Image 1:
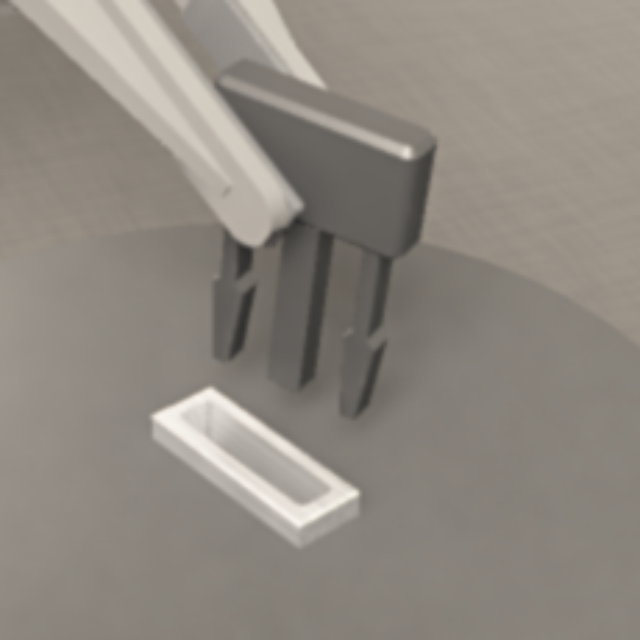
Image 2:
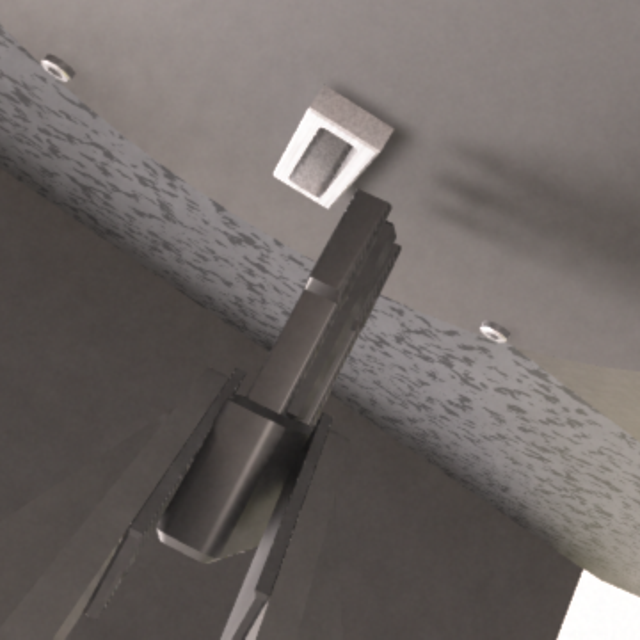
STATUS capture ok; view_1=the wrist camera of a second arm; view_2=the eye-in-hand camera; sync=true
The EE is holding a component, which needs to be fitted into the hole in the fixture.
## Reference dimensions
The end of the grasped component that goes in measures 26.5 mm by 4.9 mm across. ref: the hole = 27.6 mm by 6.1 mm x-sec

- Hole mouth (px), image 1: [253, 451]
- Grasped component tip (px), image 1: [290, 380]
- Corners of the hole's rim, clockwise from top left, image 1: [175, 415], [208, 399], [335, 489], [301, 508]
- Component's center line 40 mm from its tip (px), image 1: [321, 139]
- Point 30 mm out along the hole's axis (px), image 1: [249, 269]
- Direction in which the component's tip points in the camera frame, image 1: [-0.16, 0.79, 0.59]
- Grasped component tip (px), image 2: [381, 221]
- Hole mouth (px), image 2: [319, 165]
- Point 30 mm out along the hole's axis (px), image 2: [204, 349]
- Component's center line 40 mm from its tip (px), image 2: [237, 499]
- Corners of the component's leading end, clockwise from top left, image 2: [356, 188], [391, 203], [402, 250], [373, 237]
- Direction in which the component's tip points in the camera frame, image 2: [0.41, -0.85, 0.32]
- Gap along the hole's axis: 4.1 mm
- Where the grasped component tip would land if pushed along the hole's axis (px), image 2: [395, 197]
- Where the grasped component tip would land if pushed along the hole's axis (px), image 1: [290, 403]

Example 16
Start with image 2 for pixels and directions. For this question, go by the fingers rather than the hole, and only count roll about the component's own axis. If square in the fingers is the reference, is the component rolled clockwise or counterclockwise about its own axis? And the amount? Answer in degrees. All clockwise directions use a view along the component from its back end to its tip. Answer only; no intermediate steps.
Counterclockwise, 13°

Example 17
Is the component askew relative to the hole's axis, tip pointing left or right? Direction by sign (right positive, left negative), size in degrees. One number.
-3

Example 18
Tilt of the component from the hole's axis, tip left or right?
Left

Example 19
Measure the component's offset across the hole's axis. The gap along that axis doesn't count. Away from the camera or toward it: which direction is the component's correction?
Away from the camera.

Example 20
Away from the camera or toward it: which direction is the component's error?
Toward the camera.

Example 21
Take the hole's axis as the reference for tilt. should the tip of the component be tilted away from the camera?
yes

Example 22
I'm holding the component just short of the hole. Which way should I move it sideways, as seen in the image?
Left.

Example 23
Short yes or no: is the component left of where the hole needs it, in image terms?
No

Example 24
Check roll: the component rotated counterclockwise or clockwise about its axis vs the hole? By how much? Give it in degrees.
Counterclockwise, 19°
